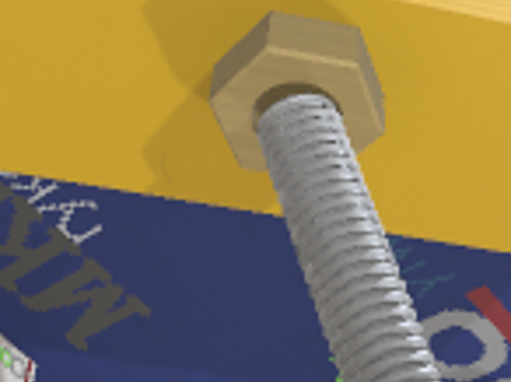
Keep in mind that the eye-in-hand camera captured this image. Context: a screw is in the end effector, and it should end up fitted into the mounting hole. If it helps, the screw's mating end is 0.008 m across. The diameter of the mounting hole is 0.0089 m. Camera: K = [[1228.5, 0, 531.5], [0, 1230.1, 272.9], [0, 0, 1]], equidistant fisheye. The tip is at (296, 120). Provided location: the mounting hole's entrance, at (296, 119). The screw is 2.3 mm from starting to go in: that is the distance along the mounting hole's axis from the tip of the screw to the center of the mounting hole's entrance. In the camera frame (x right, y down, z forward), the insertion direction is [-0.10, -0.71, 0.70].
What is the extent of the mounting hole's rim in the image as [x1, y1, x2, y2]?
[250, 82, 342, 155]
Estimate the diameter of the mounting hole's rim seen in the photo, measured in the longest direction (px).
92
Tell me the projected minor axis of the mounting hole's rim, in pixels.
73
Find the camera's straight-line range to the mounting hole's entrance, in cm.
11.8 cm
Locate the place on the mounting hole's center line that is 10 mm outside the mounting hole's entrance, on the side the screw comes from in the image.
(292, 188)
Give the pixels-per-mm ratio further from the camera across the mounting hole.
8.2
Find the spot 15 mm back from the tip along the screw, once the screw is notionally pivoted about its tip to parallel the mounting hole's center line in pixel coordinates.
(289, 230)
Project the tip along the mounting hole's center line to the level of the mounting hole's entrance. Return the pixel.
(297, 105)
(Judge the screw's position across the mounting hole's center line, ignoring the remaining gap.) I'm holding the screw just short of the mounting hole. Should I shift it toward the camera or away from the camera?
I should shift it away from the camera.
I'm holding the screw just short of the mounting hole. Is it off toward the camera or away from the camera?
It's off toward the camera.
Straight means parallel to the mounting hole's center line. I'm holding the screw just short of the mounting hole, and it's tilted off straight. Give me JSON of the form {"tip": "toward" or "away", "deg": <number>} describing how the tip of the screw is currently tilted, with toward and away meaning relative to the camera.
{"tip": "toward", "deg": 11}
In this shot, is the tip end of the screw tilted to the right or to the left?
It's tilted to the left.
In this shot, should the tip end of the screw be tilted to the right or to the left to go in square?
It should be tilted to the right.
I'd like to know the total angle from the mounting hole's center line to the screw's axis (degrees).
21
